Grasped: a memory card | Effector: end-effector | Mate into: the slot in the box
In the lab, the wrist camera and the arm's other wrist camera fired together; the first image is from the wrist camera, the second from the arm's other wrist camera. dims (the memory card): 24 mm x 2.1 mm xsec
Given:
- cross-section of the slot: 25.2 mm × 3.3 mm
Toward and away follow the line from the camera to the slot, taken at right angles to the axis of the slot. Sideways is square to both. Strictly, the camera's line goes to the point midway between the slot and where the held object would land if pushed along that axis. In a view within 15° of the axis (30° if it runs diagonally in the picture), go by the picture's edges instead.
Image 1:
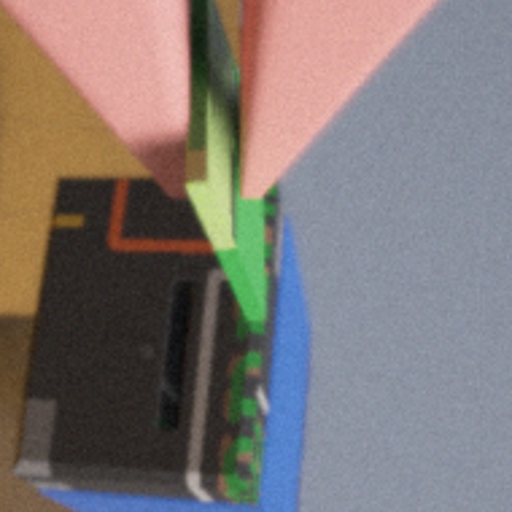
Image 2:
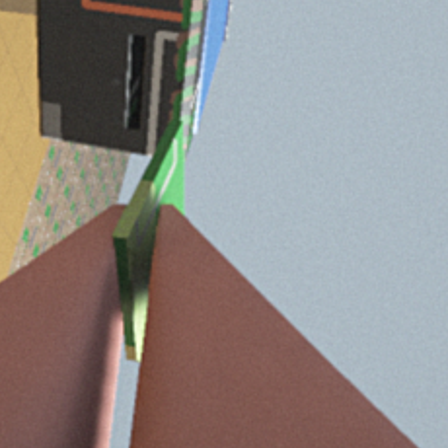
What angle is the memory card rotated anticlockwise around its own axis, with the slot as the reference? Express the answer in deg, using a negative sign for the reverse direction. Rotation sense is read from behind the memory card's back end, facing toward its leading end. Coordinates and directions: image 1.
7
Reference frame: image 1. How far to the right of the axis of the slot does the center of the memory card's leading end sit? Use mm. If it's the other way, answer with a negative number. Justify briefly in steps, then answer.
Leading end at (255, 229), slot at (175, 352)
Gap along the axis ≈ 39.6 mm
Pushed straight in, it lands at (284, 332)
Its miss has a component of 107.0 px to the right
Scale that way ≈ 6.28 px/mm
Offset = 107.0 / 6.28 = 17.0 mm
So: 17.0
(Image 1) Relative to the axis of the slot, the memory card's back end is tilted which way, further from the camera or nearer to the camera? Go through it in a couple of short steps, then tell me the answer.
Leading end at (255, 229)
30 mm back along its center line: (202, 86)
If it were straight, that would be at (217, 99)
The difference has a component of 17.8 px further from the camera
At about 8.79 px/mm, that's 17.8 / 8.79 = 2.0 mm
Its back end leans asin(2.0 / 30) = 4° that way, so its leading end points nearer to the camera
So: further
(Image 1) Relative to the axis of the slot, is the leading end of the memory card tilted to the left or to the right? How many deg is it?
right, 1°
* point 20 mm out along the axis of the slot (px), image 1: (148, 310)
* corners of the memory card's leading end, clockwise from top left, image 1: (245, 147), (261, 145), (266, 320), (248, 321)
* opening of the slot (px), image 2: (135, 84)
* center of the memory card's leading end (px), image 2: (178, 180)
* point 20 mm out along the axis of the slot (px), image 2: (113, 127)
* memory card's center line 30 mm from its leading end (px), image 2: (130, 295)
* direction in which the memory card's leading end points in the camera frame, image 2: [0.20, -0.47, 0.86]
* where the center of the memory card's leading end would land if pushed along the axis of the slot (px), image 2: (208, 80)
